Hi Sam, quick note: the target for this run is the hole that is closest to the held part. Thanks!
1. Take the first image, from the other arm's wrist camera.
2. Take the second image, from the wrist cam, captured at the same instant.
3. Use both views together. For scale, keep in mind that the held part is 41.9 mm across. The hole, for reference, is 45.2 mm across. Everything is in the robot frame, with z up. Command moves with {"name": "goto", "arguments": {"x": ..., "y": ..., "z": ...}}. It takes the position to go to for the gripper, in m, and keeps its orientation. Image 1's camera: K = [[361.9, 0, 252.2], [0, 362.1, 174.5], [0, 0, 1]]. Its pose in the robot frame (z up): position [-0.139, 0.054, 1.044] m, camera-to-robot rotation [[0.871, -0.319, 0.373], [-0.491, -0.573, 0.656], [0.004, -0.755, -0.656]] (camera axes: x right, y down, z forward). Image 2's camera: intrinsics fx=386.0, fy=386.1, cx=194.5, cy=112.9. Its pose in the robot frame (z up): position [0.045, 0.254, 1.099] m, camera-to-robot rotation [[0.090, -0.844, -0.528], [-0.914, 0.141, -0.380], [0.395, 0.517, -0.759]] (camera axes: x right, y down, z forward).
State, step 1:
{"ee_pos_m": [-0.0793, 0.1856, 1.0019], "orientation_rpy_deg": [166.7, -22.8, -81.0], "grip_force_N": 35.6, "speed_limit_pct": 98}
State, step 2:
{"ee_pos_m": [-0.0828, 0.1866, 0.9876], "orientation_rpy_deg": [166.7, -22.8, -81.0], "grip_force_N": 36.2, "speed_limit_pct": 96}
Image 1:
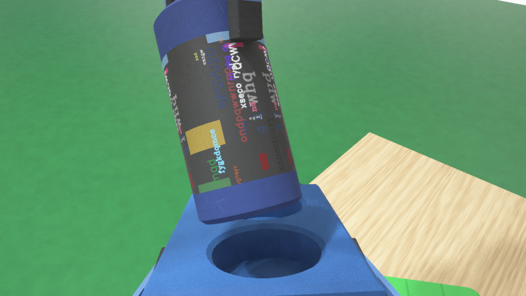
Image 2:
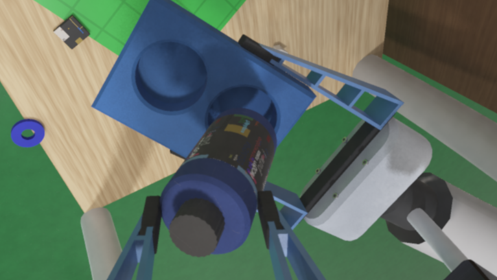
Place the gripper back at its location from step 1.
{"name": "goto", "arguments": {"x": -0.0793, "y": 0.1856, "z": 1.0019}}
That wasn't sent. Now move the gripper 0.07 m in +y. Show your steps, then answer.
Now at [-0.0828, 0.1866, 0.9876]
Move by [0.0000, 0.0700, 0.0000]
x: -0.0828 + 0.0000 = -0.0828
y: 0.1866 + 0.0700 = 0.2566
z: 0.9876 + 0.0000 = 0.9876
So: {"name": "goto", "arguments": {"x": -0.0828, "y": 0.2566, "z": 0.9876}}
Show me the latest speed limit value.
96%
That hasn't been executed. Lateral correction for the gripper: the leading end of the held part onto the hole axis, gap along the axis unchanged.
{"name": "goto", "arguments": {"x": -0.0777, "y": 0.1855, "z": 0.9872}}
